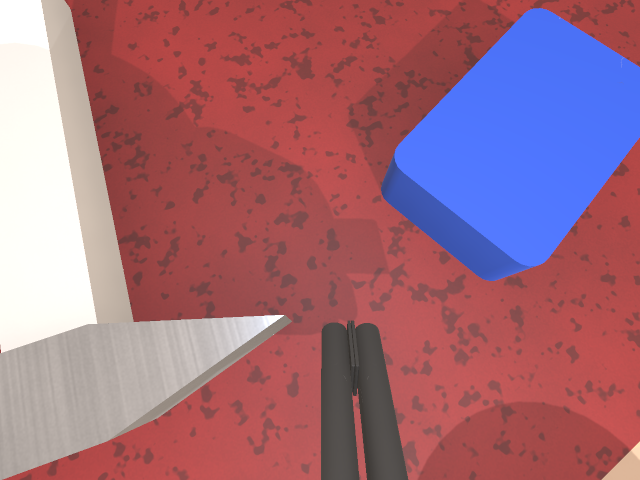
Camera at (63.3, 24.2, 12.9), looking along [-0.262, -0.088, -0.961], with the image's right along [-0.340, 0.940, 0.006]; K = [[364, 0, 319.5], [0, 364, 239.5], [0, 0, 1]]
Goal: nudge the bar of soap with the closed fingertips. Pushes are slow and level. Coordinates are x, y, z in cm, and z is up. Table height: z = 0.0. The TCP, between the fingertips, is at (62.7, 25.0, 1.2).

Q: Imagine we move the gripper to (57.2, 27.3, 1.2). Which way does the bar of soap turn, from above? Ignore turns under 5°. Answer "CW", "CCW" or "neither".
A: neither
